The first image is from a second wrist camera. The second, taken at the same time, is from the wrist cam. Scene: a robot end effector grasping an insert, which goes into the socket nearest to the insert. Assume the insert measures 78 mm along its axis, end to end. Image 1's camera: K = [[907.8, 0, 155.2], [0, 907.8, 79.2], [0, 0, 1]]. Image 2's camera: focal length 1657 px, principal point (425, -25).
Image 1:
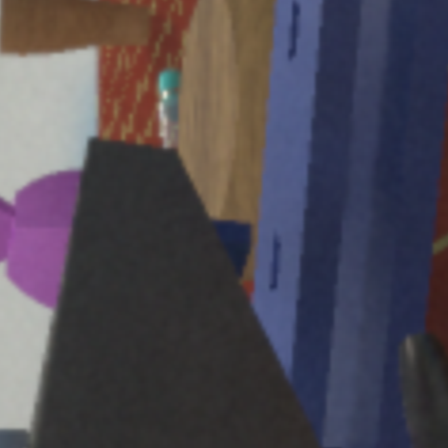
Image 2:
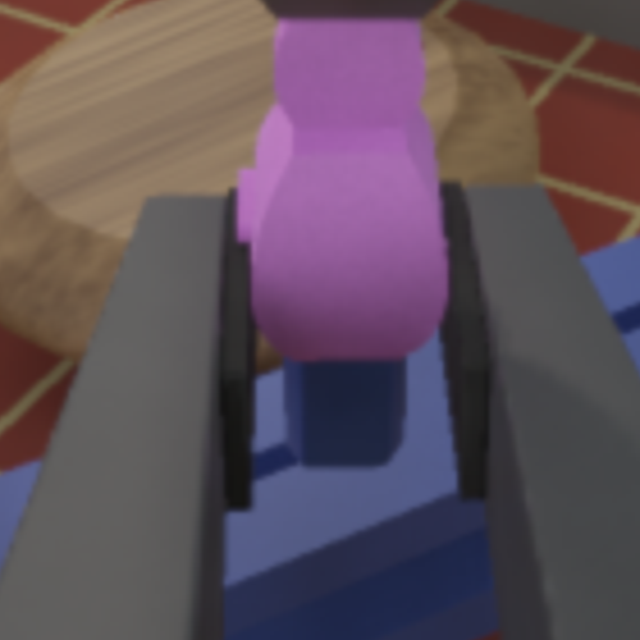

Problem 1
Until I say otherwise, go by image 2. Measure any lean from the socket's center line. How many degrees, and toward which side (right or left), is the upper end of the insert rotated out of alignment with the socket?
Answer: 5.6° to the right

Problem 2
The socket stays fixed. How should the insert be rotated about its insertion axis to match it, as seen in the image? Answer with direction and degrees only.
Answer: counterclockwise 21.4 degrees

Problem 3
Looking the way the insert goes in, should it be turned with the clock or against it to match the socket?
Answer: Against it

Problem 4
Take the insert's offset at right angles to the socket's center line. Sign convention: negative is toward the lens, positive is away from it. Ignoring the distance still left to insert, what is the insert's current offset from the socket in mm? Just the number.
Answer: -10

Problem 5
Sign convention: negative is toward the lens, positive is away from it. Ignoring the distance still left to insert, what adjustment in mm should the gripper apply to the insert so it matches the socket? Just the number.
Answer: 10

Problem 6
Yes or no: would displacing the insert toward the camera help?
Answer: No

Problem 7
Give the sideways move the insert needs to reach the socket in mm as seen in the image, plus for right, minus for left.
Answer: -8 mm
